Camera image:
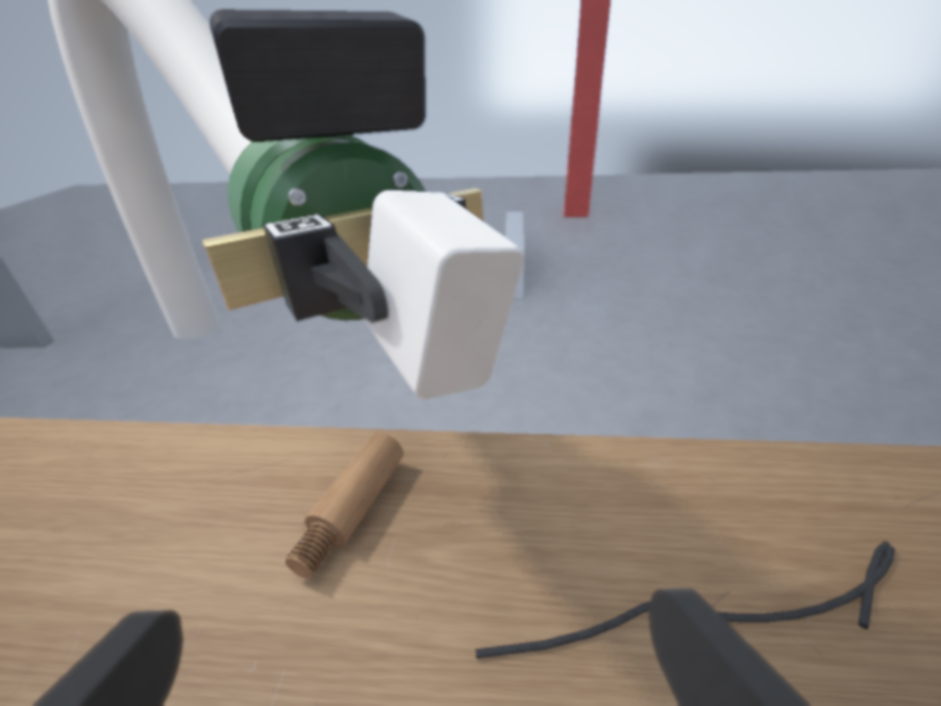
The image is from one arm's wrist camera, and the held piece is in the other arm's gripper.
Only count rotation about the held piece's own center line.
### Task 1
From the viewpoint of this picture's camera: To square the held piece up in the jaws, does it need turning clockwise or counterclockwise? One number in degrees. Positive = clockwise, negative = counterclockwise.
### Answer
-12
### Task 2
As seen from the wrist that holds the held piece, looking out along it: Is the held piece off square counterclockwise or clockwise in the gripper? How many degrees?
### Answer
Counterclockwise, 12°
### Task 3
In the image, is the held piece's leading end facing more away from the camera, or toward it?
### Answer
Toward
